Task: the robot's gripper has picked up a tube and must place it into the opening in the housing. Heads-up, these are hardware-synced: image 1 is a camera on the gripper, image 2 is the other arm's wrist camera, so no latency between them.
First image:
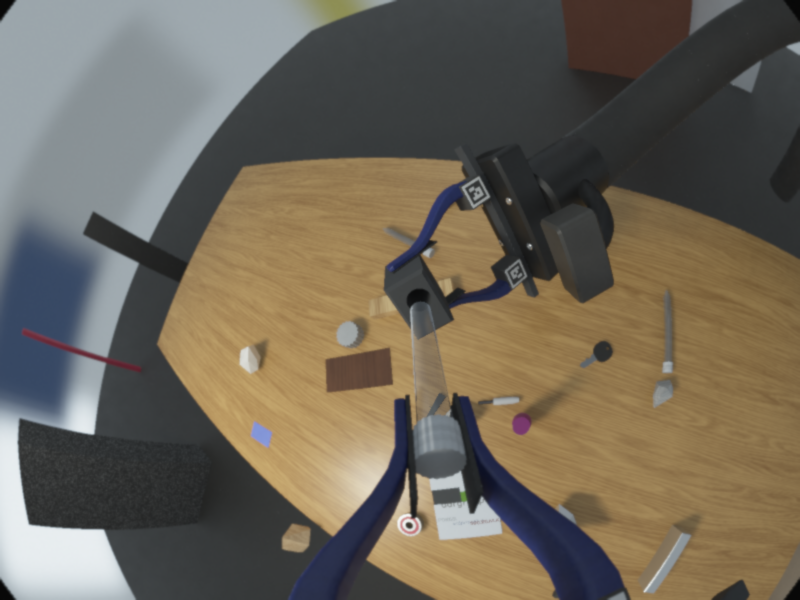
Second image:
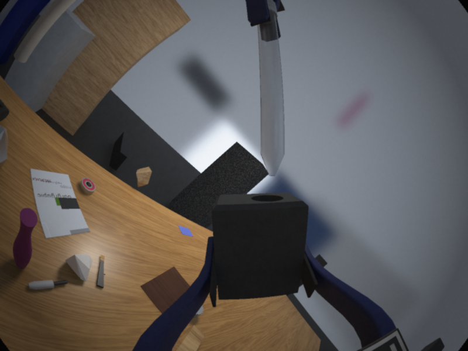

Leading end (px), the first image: [419, 304]
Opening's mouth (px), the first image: [419, 300]
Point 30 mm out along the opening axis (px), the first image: [424, 327]
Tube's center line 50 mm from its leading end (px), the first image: [426, 358]
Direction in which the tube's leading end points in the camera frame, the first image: [0.01, -0.37, 0.93]
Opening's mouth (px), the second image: [267, 198]
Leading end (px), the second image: [272, 175]
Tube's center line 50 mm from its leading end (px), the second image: [270, 66]
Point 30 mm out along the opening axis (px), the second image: [265, 126]
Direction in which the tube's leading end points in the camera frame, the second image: [-0.02, 1.00, 0.06]
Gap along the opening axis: 9.3 mm
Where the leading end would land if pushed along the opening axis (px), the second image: [272, 198]
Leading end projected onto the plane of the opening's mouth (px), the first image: [418, 296]
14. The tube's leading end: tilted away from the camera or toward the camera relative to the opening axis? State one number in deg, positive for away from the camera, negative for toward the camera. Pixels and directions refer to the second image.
-1
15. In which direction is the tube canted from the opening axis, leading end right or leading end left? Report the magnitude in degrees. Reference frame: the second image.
Left, 2°
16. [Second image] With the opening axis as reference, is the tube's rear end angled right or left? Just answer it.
Right
